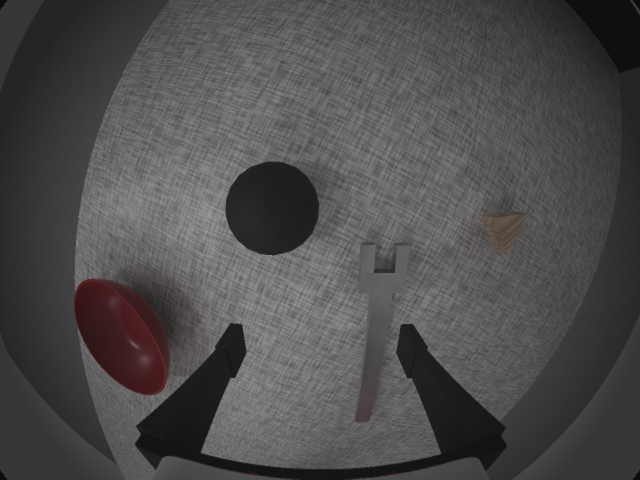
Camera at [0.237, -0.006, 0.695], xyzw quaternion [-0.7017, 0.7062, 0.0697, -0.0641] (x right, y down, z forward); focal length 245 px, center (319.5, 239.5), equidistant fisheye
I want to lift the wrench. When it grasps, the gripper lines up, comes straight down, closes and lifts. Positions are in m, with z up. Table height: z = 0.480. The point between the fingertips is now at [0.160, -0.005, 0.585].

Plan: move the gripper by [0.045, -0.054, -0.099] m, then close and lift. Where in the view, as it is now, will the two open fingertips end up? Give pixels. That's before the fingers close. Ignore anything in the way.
[335, 230] and [425, 230]

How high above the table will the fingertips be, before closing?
0.005 m

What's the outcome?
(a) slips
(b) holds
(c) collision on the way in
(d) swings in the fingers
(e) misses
e

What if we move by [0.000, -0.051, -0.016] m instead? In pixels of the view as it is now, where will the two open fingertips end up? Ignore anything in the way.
[337, 326] and [463, 317]

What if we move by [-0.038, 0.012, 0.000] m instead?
[236, 385] and [370, 389]

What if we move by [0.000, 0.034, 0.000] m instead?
[191, 332] and [336, 342]
